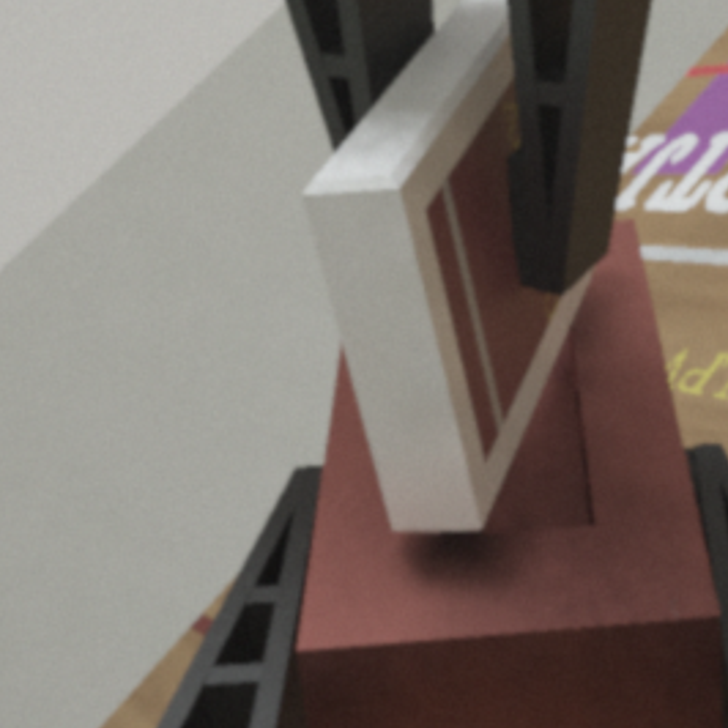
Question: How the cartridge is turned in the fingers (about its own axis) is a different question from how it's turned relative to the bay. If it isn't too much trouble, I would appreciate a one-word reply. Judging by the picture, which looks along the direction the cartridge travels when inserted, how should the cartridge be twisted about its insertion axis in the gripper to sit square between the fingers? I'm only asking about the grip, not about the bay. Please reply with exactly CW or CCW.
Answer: CW
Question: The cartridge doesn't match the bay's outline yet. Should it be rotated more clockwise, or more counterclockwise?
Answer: It should be rotated more counterclockwise.
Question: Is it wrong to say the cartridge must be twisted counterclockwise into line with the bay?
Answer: No
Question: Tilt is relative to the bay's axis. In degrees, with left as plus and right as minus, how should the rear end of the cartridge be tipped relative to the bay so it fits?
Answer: -7°
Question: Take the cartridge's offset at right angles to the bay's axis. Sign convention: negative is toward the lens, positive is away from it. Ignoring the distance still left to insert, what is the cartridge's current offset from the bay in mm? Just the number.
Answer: -4.6
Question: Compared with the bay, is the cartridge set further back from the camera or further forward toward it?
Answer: Further forward
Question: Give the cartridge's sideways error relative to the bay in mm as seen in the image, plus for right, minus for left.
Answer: -0.8 mm
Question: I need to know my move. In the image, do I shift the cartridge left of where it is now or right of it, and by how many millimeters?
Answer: Right of it, 0.8 mm
